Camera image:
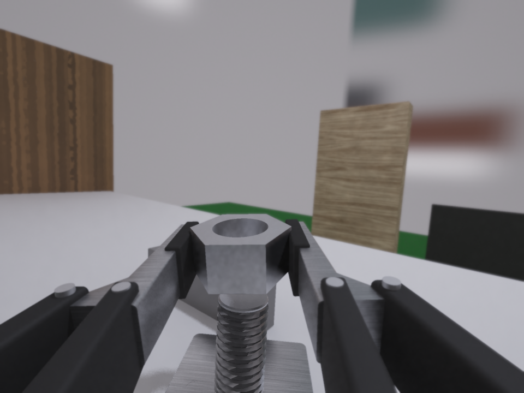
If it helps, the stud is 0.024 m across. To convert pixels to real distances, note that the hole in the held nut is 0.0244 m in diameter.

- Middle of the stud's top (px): (243, 296)
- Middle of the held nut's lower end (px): (242, 269)
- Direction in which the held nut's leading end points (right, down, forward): [0.02, 0.97, 0.22]
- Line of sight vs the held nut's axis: 62°
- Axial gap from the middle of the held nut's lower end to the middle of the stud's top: 13 mm
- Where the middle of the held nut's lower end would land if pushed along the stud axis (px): (240, 296)
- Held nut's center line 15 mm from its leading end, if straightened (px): (243, 237)

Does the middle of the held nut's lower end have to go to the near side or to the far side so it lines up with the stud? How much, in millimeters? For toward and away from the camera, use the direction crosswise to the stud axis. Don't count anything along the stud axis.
1 mm to the far side

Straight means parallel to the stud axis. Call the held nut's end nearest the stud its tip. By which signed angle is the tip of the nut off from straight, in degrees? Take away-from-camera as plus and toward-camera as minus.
+7°

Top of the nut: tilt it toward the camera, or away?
Away

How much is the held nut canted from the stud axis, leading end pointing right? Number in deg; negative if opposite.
5

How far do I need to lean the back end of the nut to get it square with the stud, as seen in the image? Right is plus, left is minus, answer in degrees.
5°
